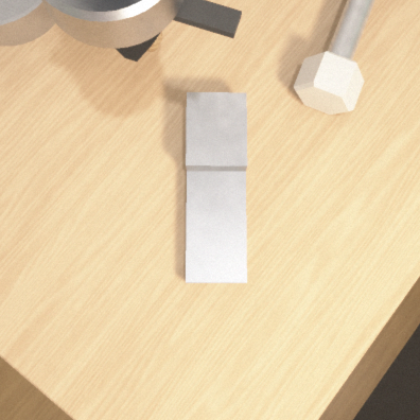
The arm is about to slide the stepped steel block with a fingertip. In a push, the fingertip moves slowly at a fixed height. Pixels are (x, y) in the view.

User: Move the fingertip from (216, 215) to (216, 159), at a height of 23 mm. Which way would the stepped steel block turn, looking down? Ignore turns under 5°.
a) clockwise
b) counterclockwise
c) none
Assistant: c
